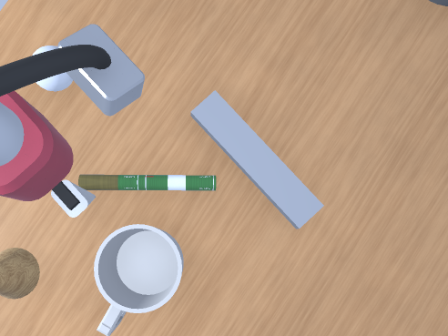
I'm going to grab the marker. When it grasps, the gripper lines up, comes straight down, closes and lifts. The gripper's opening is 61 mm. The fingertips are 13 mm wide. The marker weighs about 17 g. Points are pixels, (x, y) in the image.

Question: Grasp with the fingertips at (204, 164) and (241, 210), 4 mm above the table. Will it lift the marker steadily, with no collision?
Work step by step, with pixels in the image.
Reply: Way in: clear.
The fingers overlap it by 12 mm from their tips.
They only catch its edge, so the first finger pushes it aside.
Answer: No.
